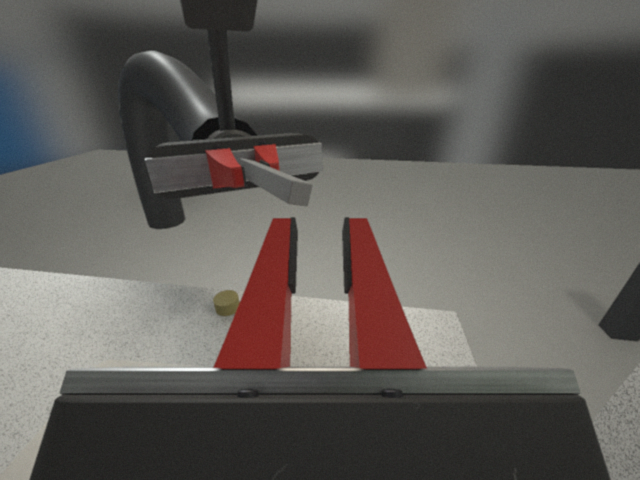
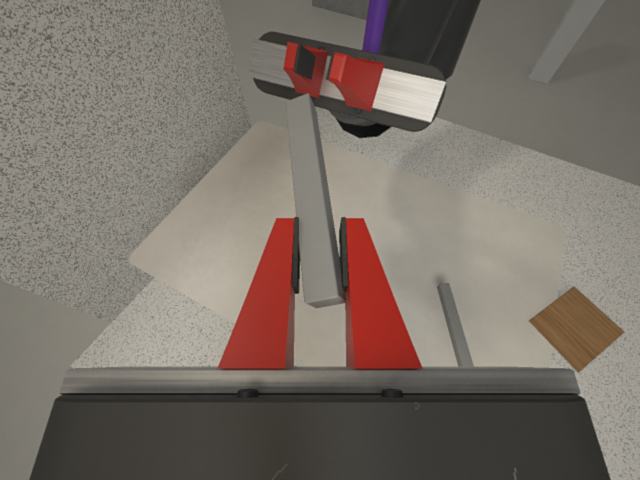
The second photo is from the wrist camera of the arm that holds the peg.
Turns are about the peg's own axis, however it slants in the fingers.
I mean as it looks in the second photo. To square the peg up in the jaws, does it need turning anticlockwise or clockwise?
Clockwise
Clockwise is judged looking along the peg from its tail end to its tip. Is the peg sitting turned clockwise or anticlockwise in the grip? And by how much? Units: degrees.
Anticlockwise, 18 degrees
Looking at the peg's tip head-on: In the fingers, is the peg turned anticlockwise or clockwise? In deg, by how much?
Clockwise, 18 degrees
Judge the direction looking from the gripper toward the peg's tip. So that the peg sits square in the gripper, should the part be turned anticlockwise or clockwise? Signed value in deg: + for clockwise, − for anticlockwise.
18
